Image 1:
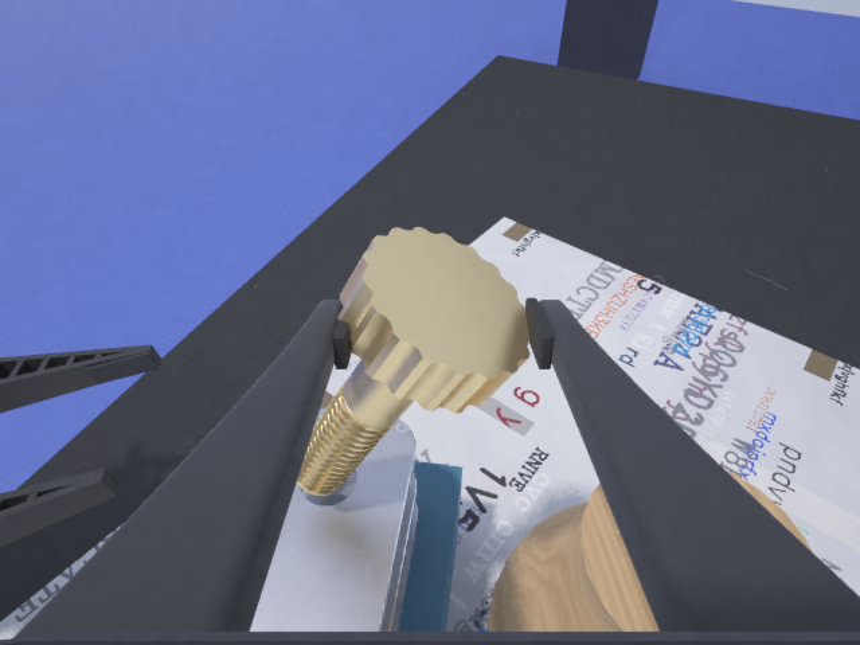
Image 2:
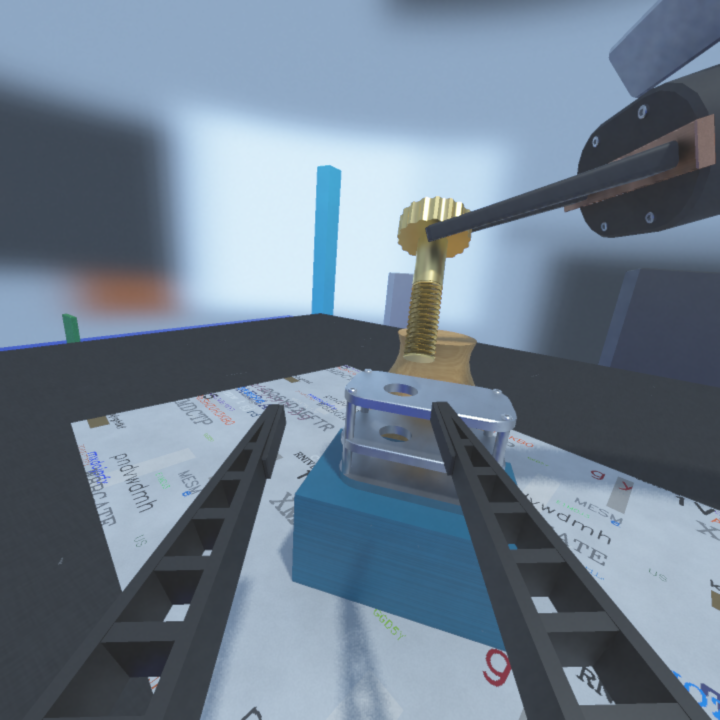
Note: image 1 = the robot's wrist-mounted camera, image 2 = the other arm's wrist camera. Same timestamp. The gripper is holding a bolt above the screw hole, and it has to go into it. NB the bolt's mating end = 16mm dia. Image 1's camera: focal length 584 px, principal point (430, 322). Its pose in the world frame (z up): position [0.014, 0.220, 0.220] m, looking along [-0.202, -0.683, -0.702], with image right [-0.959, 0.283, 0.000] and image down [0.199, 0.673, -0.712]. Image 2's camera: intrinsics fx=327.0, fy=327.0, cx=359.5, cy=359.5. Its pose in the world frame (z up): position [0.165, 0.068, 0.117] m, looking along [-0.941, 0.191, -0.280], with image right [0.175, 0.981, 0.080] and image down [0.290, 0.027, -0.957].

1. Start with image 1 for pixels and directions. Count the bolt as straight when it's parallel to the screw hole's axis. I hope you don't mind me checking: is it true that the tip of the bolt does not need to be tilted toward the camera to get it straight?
No

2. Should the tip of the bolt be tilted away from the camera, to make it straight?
No

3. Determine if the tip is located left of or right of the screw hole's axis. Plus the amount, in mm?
Left, 2 mm

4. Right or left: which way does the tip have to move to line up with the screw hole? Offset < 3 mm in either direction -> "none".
none

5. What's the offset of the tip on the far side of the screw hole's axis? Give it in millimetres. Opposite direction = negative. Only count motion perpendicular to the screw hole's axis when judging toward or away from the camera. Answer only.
-6

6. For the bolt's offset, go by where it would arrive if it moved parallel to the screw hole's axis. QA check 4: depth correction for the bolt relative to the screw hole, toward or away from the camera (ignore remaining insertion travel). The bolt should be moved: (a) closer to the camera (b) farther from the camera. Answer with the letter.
b

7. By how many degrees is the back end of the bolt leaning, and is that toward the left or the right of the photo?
26°, toward the right.
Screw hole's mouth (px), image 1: (328, 479)
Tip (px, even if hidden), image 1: (317, 470)
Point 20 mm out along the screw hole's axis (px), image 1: (320, 443)
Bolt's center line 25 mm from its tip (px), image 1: (351, 426)
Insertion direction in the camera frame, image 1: [0.00, 0.71, 0.70]
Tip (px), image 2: (418, 359)
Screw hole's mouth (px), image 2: (400, 389)
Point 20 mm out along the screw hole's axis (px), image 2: (405, 351)
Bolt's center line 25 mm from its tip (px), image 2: (424, 311)
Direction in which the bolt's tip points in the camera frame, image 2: [-0.15, 0.97, -0.20]
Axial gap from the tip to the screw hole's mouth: 17 mm
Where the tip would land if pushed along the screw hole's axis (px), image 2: (414, 391)
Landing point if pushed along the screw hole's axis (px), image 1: (325, 500)
